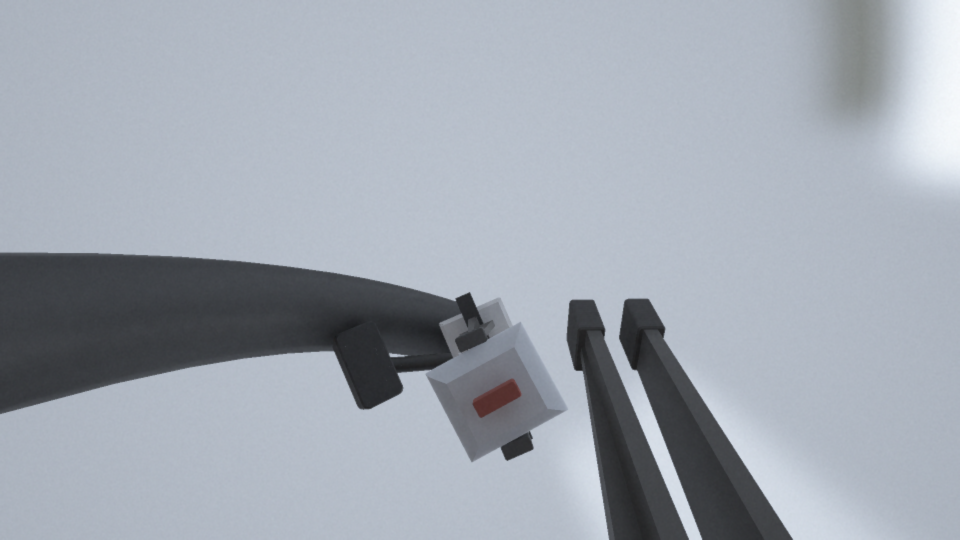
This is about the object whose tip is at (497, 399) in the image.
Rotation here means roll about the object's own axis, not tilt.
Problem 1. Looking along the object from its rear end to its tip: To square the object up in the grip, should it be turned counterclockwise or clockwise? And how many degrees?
5° counterclockwise
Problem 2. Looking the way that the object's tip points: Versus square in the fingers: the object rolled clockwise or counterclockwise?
Clockwise
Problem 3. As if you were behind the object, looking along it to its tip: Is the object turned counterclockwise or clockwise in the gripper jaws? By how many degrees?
5° clockwise
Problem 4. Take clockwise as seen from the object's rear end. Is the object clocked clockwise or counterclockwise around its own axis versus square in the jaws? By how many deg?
5° clockwise
